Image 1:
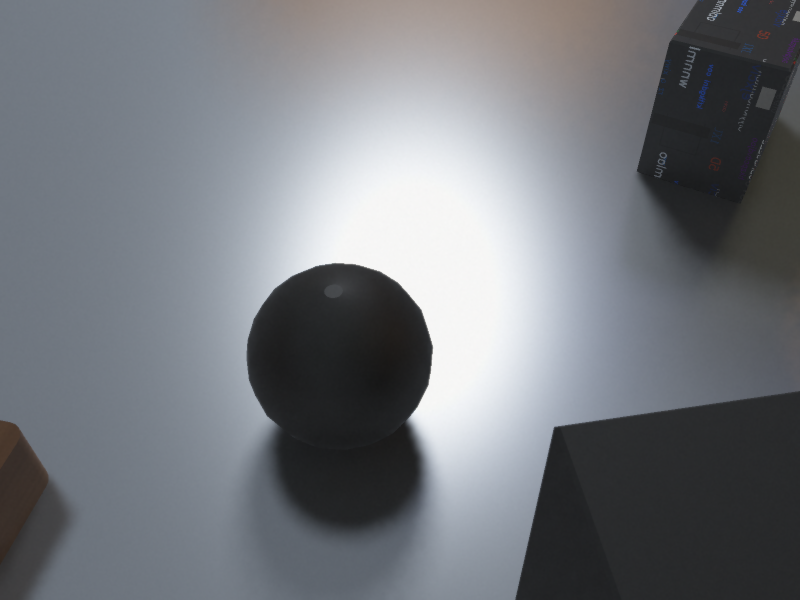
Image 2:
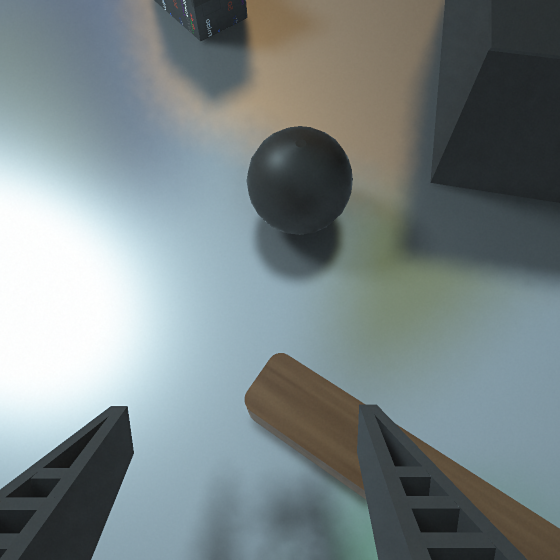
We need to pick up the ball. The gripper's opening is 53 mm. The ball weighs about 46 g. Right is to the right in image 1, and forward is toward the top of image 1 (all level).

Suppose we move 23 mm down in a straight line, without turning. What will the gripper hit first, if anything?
Nothing
